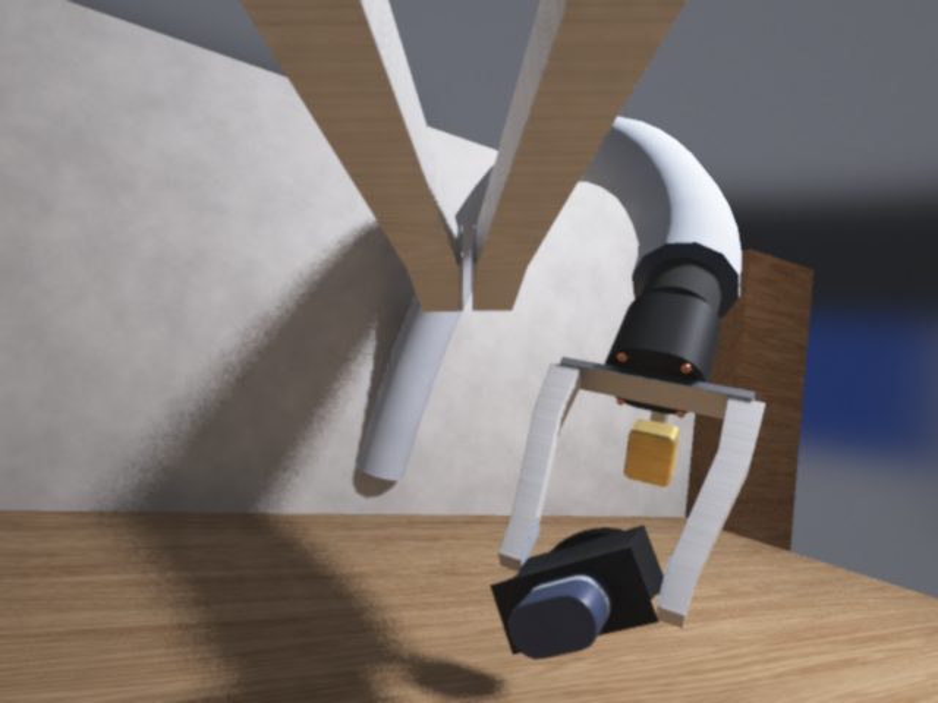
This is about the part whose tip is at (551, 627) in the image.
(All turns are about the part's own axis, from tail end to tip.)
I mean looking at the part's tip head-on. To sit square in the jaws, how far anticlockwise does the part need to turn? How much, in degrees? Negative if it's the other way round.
-32
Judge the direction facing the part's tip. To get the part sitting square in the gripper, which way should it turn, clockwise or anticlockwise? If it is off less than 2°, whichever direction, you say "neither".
Clockwise
